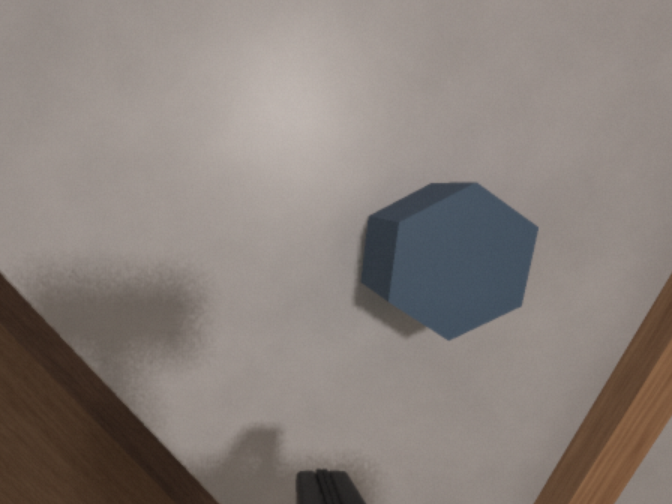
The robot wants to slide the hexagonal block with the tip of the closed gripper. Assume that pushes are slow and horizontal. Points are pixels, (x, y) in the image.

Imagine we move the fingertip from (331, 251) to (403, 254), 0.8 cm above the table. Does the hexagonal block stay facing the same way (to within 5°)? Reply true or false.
true

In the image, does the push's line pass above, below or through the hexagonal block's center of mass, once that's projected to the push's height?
Through it

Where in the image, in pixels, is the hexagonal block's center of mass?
(439, 257)

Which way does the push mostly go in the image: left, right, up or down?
right
